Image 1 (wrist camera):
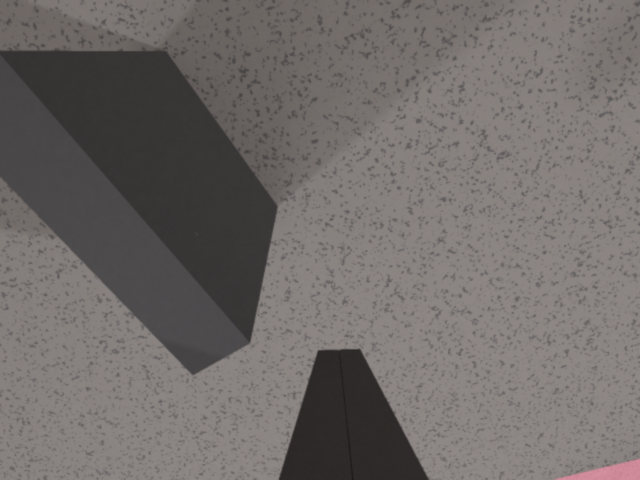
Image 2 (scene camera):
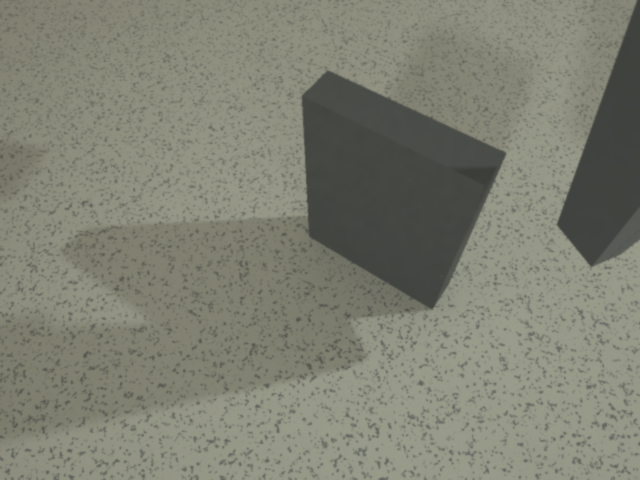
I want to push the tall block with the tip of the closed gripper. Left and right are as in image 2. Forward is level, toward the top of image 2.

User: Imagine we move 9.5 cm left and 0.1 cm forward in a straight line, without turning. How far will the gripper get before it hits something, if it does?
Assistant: About 2.4 cm
